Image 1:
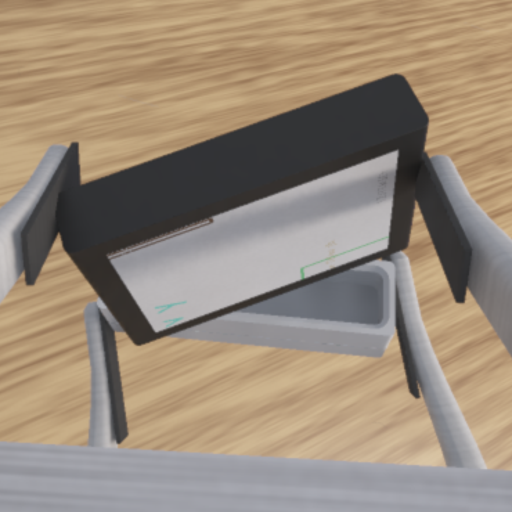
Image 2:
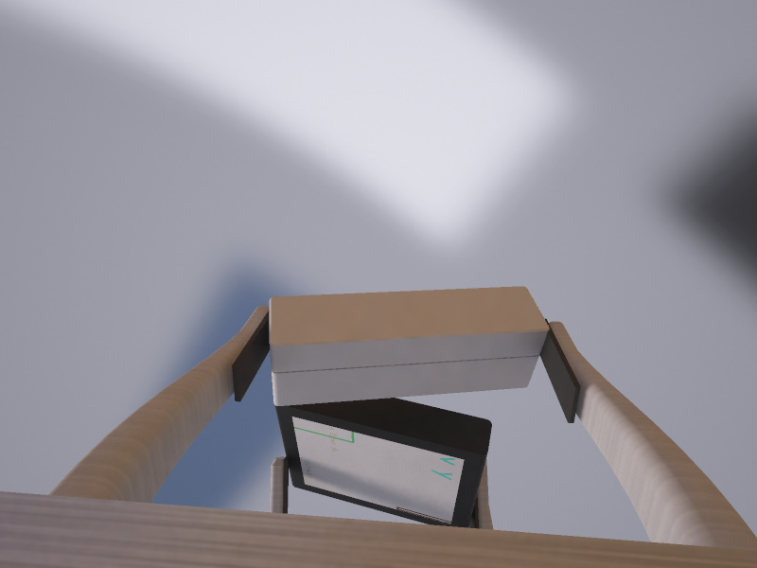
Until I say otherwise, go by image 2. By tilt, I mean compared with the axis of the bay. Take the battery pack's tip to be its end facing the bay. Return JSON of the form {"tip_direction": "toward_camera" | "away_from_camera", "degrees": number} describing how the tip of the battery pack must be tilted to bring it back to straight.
{"tip_direction": "away_from_camera", "degrees": 4}

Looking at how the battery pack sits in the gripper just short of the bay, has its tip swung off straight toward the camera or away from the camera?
Its tip has swung 4° toward the camera.

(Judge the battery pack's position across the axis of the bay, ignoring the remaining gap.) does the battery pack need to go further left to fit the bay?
no

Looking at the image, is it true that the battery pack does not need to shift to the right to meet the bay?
No

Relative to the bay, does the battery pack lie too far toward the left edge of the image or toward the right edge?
It lies too far toward the left edge.

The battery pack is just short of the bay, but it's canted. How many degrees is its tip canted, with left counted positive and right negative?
+4°

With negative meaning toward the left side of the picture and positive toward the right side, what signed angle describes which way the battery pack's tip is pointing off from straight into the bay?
-4°

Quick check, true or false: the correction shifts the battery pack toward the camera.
False
